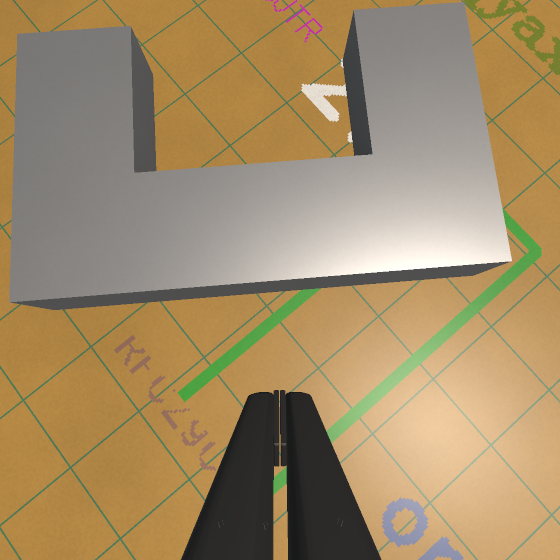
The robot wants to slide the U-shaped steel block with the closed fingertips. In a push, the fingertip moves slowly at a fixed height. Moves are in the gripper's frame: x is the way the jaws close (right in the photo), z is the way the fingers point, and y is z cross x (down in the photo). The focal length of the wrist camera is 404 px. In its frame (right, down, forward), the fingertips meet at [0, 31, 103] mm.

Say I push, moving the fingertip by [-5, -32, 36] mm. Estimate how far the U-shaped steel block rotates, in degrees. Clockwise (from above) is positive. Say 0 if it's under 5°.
0

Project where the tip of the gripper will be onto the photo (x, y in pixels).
[260, 219]

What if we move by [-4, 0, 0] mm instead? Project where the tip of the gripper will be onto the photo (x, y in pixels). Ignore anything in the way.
[262, 401]
